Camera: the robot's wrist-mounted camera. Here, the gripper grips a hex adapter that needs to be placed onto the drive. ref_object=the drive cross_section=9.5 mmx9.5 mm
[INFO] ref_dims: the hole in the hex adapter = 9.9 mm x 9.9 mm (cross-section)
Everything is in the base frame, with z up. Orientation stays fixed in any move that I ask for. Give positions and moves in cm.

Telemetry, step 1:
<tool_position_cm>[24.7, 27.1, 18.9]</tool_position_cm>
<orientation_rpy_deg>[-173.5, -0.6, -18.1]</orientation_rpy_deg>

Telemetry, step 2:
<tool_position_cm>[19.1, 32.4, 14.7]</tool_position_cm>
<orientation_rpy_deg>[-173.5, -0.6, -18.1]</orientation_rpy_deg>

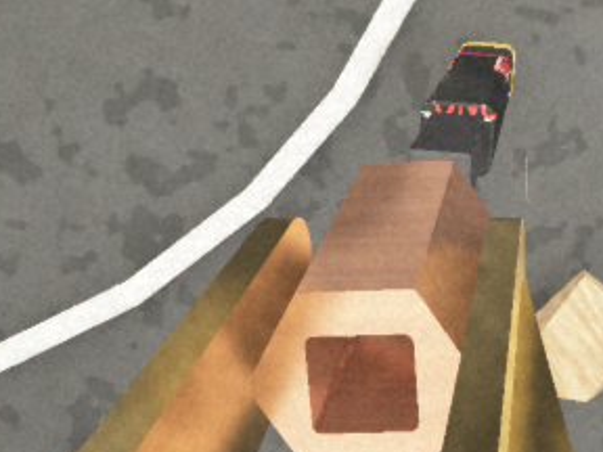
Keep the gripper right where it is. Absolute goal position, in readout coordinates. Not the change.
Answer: [19.1, 32.4, 14.7]
